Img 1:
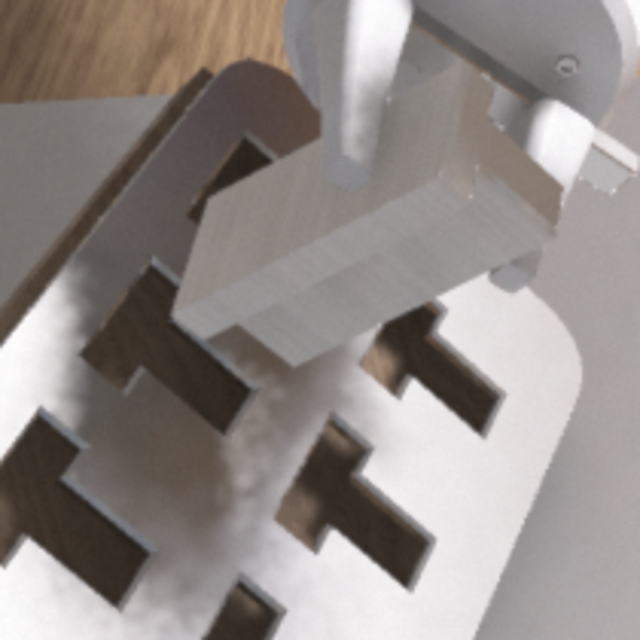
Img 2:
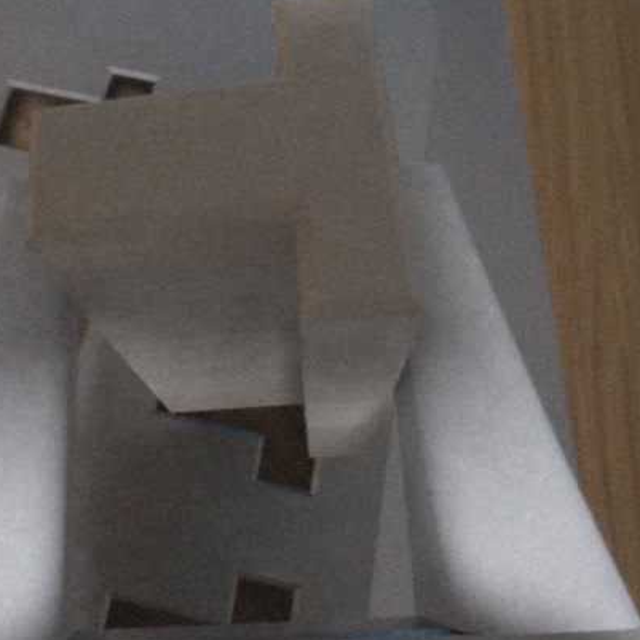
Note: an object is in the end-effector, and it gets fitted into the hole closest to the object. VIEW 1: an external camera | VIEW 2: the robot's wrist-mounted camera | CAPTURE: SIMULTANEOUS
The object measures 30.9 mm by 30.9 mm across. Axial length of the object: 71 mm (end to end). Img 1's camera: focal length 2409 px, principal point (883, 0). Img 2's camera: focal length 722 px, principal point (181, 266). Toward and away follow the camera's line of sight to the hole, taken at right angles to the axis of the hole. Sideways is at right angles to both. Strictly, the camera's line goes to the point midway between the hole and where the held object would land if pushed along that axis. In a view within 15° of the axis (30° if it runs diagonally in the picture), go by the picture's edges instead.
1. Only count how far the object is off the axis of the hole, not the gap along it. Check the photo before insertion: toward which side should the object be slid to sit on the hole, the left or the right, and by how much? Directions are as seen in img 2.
The left, 1 mm
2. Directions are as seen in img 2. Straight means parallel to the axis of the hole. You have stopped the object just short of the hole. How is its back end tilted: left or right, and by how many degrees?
Left, 10°
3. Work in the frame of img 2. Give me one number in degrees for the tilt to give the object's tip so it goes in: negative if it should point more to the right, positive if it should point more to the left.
+10°
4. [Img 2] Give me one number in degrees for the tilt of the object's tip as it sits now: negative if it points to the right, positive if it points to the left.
-10°
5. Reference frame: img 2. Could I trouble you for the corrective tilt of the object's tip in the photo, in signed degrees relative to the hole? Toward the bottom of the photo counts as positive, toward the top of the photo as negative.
-3°
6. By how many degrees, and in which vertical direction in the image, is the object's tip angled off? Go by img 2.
3° down
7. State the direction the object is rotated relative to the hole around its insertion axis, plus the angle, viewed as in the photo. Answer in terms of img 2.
counterclockwise, 15°
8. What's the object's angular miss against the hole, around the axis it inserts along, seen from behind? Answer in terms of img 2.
15 degrees counterclockwise
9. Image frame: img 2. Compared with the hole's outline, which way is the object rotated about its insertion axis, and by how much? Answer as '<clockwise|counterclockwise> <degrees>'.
counterclockwise 15
